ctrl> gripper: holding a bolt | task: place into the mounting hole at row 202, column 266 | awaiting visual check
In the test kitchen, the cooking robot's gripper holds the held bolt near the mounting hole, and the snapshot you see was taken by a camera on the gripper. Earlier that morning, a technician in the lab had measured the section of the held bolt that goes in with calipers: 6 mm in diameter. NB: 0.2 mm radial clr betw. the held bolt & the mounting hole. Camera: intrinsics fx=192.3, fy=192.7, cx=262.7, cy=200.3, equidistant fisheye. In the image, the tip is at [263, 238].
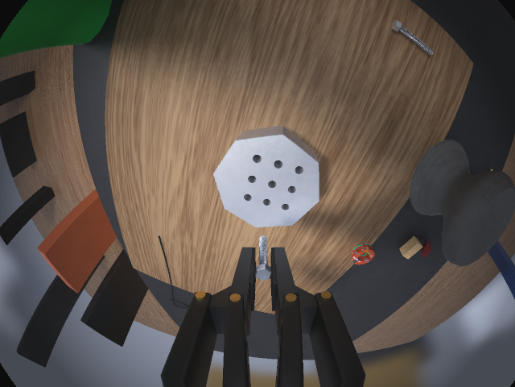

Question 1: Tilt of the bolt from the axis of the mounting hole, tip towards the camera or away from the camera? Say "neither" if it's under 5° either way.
away

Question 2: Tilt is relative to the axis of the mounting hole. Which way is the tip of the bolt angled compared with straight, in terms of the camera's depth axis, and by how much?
Away from the camera, 16°

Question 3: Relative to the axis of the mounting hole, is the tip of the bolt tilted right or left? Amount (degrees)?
4° left

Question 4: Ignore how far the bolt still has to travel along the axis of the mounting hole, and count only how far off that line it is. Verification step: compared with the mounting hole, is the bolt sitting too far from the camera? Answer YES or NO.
YES

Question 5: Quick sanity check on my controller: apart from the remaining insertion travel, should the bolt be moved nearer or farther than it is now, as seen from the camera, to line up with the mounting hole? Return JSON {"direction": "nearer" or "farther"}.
{"direction": "nearer"}

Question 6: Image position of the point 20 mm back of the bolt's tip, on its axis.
[263, 253]

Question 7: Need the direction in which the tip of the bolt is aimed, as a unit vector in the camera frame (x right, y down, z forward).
[0.00, -0.33, 0.95]

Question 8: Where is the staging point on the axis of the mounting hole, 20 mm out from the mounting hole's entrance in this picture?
[264, 218]

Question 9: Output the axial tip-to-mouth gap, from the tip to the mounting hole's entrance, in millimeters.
23

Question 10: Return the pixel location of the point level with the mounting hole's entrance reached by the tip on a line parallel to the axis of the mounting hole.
[265, 219]

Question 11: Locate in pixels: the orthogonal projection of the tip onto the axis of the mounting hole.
[264, 220]
